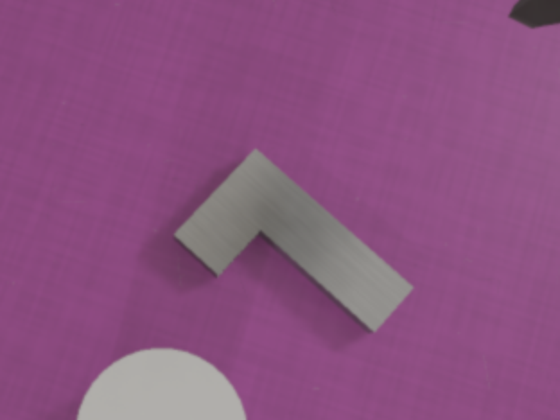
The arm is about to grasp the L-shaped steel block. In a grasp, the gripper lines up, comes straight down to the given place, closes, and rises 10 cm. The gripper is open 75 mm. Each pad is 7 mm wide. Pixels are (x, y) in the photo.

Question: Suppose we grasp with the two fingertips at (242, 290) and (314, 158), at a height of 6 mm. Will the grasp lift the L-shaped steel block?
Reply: Yes.
